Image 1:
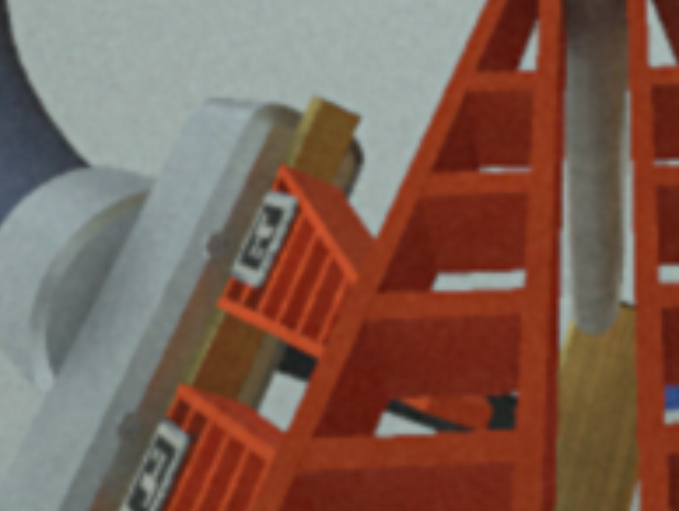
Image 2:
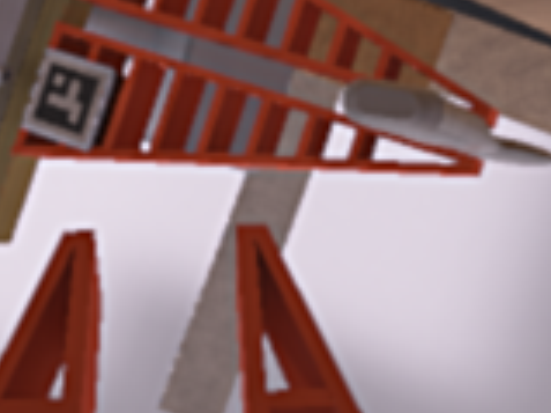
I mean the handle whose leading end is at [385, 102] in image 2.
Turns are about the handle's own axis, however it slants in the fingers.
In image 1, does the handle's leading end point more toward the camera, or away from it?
Away
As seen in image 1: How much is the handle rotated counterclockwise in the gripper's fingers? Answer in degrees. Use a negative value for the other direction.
-8
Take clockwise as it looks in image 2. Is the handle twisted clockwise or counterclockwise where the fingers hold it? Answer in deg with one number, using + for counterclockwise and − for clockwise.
8
